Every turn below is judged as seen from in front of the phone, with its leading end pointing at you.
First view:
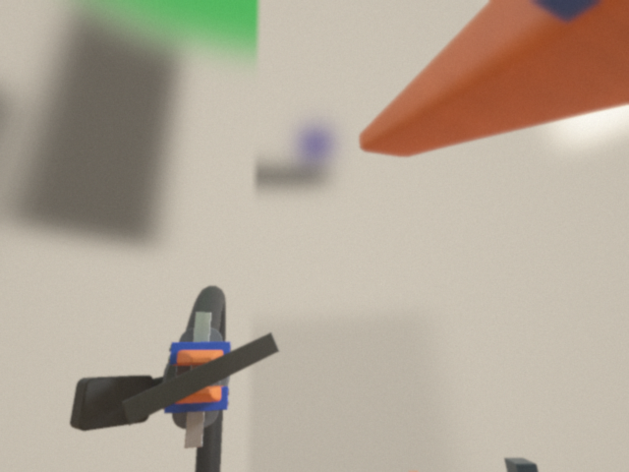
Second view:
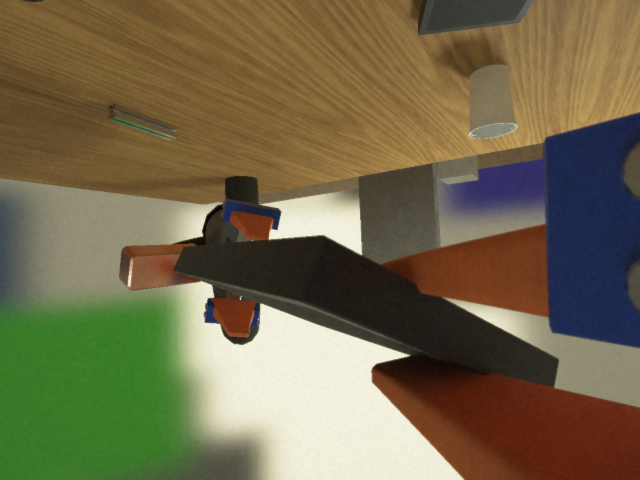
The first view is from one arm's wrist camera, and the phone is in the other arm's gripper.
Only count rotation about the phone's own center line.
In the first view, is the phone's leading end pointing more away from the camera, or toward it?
toward
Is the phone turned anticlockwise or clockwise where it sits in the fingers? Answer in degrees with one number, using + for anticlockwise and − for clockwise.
24.2
